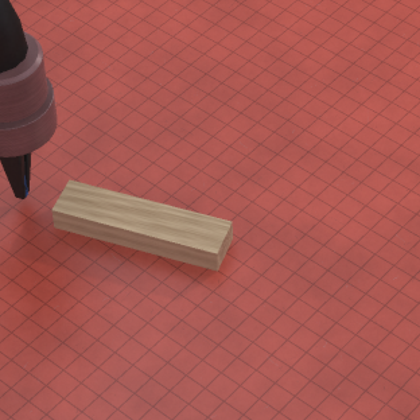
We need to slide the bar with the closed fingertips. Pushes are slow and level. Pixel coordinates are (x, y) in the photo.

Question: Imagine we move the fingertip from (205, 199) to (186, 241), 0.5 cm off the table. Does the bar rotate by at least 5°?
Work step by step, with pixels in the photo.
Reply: In the photo, it goes mostly down.
The center of mass is at (142, 224). Projected to the push's height, it's at (142, 229).
The push's line passes right of the center of mass.
Pushing down, right of the center of mass, turns it clockwise.
Answer: Yes
